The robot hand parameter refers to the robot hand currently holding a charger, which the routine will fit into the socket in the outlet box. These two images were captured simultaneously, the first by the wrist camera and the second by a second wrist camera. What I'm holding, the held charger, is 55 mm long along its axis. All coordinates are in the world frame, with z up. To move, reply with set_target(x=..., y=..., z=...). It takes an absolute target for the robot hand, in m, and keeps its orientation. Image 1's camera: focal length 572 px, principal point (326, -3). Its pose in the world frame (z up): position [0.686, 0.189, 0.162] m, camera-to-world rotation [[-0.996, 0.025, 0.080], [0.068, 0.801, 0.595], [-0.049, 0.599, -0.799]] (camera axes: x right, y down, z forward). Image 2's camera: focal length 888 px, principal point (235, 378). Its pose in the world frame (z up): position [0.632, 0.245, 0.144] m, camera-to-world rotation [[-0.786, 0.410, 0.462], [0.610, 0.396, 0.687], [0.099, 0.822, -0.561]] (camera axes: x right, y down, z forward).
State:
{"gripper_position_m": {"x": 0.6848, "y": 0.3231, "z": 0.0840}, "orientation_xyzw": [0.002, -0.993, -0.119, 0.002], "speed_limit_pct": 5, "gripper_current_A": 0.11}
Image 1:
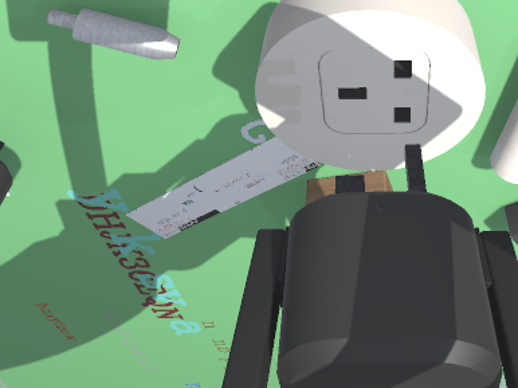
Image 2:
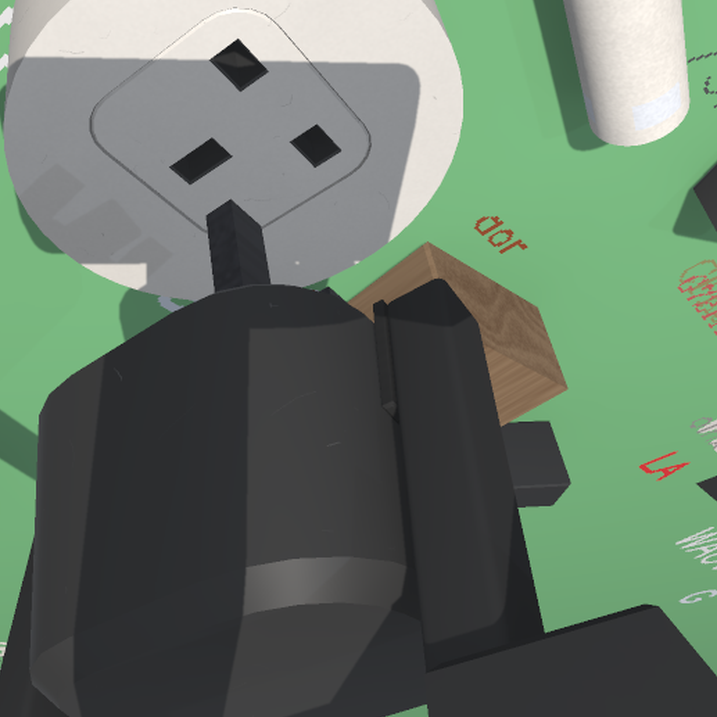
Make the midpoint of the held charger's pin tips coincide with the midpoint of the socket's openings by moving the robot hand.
set_target(x=0.6850, y=0.3310, z=0.0445)

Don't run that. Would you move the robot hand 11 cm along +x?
set_target(x=0.7948, y=0.3231, z=0.0840)
